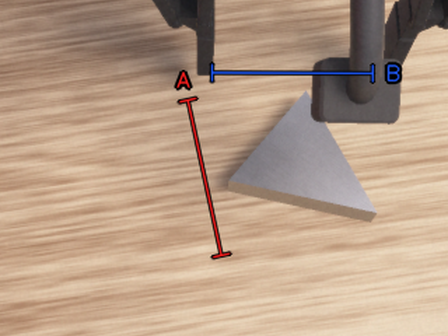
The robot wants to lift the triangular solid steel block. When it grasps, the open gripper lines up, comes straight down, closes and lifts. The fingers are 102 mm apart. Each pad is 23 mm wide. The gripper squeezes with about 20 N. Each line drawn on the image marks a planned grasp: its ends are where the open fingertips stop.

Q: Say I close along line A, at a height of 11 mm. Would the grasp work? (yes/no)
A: no
